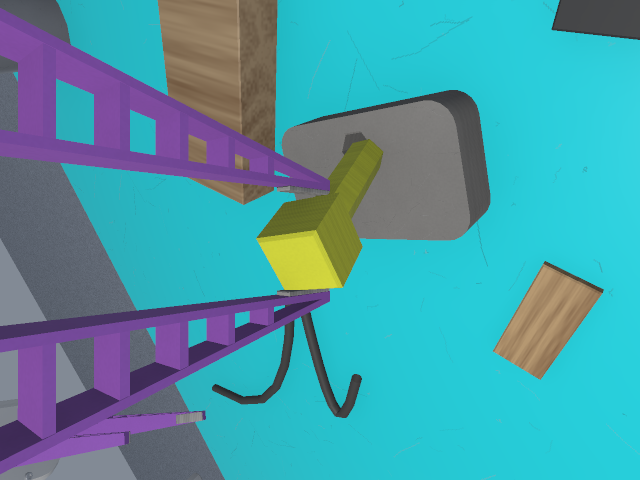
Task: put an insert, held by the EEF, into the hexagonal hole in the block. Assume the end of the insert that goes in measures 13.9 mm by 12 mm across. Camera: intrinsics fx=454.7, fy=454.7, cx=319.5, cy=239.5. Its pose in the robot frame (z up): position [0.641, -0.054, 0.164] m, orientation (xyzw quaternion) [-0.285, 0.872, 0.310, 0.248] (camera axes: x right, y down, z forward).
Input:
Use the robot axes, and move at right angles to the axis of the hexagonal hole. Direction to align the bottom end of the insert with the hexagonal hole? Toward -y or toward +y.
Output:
+y

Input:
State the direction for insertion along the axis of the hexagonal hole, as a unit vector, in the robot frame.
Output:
[0.00, 0.00, -1.00]

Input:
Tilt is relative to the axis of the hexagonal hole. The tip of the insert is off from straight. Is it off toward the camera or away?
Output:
away

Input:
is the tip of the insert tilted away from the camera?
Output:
yes

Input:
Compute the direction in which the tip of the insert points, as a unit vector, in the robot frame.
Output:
[0.31, -0.01, -0.95]

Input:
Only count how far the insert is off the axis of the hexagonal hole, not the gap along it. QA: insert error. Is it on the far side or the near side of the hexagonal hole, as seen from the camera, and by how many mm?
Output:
Near side, 5.4 mm

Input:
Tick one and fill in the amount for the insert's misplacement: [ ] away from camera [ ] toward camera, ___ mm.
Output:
Toward camera, 5.4 mm

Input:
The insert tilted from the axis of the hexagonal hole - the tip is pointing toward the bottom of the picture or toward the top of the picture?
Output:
up

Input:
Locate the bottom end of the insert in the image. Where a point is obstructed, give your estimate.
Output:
(366,154)

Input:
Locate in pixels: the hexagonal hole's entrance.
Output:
(356,150)

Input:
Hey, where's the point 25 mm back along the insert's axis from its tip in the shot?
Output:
(345,188)

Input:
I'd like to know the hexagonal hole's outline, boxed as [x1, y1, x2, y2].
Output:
[341, 133, 371, 166]

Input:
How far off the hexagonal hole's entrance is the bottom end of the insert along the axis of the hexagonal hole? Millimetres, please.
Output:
2.1 mm

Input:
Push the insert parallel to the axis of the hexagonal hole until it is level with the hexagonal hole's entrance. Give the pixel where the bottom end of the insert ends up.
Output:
(369,153)
